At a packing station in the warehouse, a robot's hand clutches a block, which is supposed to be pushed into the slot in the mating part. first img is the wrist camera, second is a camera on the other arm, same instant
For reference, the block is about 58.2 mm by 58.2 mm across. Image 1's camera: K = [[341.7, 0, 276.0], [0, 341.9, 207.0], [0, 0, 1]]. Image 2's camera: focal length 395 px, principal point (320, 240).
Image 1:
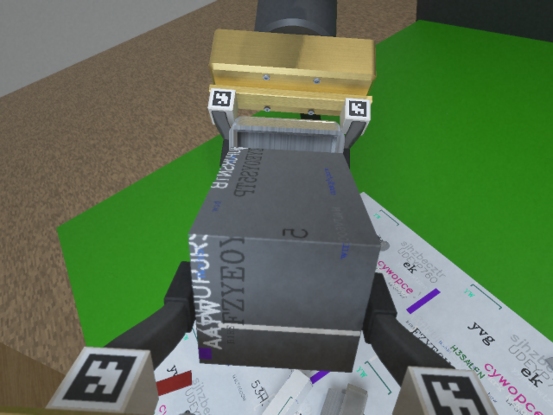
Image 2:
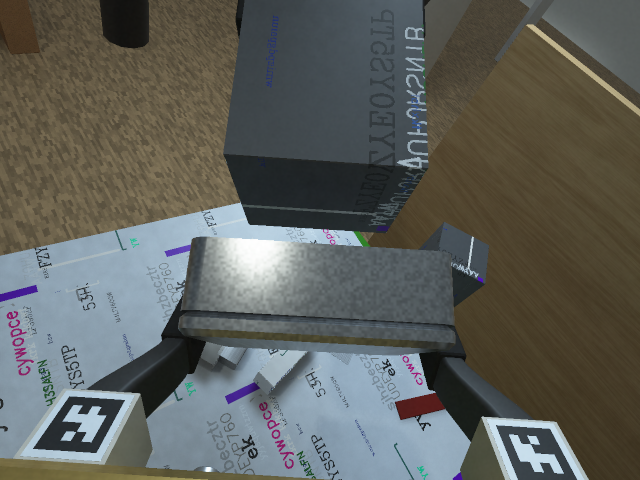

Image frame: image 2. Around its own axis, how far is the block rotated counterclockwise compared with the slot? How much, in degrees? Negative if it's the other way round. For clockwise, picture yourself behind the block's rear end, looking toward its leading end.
0
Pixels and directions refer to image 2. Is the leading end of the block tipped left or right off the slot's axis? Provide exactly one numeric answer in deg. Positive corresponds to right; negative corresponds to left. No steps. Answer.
0
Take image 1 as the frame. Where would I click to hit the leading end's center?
(283, 199)
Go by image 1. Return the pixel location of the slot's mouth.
(284, 181)
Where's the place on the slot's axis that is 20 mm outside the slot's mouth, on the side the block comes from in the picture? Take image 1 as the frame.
(283, 195)
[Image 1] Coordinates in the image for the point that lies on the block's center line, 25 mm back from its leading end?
(282, 222)
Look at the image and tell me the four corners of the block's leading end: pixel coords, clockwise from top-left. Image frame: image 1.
(230, 146), (342, 152), (329, 246), (232, 240)
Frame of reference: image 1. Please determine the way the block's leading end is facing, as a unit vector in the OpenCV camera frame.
[0.03, -0.47, 0.88]
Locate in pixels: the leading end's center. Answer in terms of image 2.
(321, 202)
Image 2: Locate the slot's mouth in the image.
(317, 273)
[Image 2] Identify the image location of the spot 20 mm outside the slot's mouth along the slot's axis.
(320, 217)
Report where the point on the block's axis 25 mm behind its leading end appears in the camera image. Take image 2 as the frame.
(324, 140)
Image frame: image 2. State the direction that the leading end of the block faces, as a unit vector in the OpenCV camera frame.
[-0.05, 0.95, -0.30]
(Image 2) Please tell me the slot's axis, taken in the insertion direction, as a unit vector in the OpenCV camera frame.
[-0.05, 0.95, -0.30]
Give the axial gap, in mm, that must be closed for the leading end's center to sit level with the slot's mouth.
26 mm
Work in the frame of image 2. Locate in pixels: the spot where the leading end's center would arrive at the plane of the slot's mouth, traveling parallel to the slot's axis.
(317, 273)
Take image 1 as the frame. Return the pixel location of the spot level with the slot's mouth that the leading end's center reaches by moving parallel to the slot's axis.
(284, 181)
